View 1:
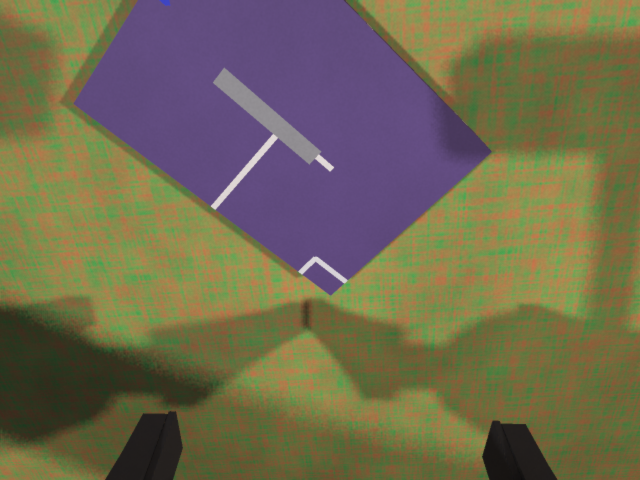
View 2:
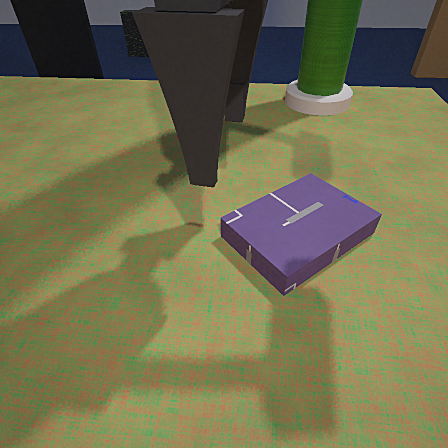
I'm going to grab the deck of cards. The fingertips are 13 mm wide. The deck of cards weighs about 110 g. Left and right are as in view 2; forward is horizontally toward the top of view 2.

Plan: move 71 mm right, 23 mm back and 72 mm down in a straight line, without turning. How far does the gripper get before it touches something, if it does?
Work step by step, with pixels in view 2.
Path of the gripper's tip: (221, 147) to (322, 252)
Height above the table: 78 mm to 6 mm
After 85 mm, a finger hits the deck of cards at (299, 201).
Answer: About 85 mm
